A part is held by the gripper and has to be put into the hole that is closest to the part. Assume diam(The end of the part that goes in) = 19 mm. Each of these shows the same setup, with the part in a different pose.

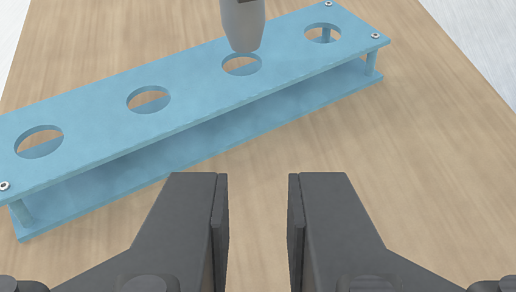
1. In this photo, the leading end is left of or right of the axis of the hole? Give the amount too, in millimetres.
Right, 2.1 mm
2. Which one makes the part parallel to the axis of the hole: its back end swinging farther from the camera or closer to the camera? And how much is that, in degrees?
Closer, 4 degrees
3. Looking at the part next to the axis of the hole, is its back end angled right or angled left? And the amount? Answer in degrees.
Left, 1 degree
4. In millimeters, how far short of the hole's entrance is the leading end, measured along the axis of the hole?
12.1 mm

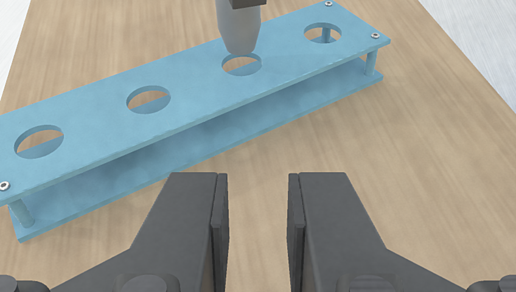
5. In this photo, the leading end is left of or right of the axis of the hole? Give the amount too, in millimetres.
Left, 0.1 mm
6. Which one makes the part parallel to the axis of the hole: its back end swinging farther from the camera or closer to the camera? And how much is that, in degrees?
0 degrees
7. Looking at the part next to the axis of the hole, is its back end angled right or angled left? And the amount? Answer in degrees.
0 degrees
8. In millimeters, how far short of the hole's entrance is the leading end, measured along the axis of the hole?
9.1 mm

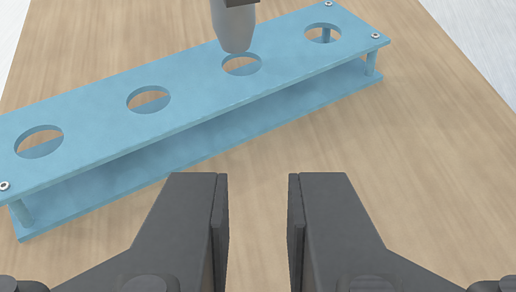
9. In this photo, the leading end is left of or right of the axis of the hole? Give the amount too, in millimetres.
Left, 2.2 mm
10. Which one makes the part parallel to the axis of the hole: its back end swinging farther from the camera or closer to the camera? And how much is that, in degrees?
0 degrees
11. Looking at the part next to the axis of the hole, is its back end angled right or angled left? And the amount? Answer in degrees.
0 degrees
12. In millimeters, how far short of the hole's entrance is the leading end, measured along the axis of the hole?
10.7 mm

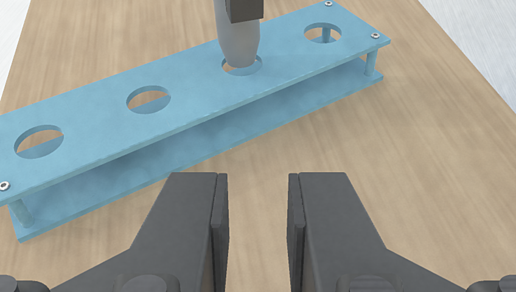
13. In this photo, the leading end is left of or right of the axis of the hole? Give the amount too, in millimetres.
Left, 0.4 mm
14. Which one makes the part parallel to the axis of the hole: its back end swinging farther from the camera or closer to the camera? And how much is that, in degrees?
Closer, 4 degrees
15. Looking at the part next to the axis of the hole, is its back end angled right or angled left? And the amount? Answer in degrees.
Left, 1 degree
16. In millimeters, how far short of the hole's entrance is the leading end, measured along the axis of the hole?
3.1 mm

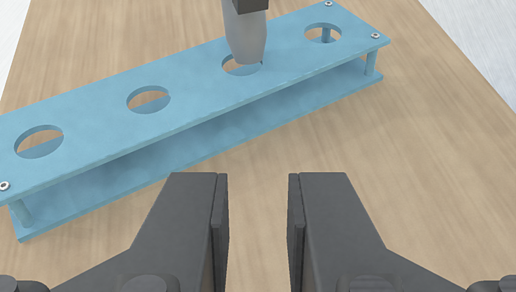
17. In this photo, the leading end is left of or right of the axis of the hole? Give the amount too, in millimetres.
Right, 3.4 mm
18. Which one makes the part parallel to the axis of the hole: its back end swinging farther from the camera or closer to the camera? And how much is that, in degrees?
Closer, 14 degrees
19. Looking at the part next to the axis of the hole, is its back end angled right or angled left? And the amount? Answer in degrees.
Left, 3 degrees
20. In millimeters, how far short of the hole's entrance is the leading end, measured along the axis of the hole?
1.7 mm

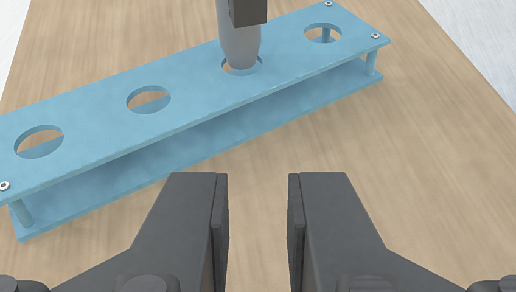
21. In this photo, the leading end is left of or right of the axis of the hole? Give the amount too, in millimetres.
0.0 mm
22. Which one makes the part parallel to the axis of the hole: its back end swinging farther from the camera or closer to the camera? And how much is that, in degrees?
0 degrees
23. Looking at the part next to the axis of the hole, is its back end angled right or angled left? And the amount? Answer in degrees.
0 degrees
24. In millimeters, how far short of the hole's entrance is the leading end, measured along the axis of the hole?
1.2 mm

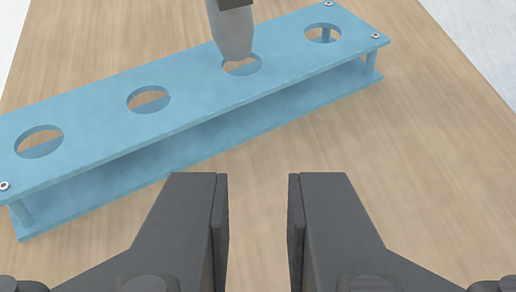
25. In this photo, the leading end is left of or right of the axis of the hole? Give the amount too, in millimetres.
Left, 2.0 mm
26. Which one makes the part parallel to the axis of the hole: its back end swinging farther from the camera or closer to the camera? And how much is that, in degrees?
Closer, 4 degrees
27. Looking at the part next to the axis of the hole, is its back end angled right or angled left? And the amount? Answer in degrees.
Left, 5 degrees
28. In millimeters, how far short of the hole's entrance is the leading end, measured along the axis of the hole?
6.7 mm

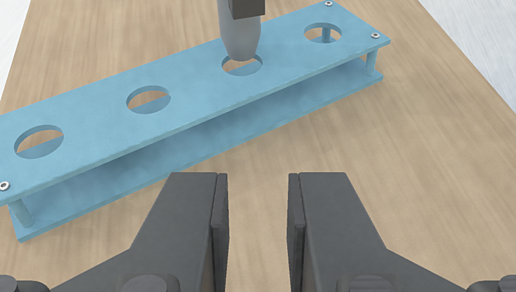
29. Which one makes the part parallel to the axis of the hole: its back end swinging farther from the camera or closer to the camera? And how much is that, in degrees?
0 degrees
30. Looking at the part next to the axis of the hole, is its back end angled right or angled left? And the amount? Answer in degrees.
0 degrees
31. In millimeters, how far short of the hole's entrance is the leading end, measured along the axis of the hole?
0.4 mm
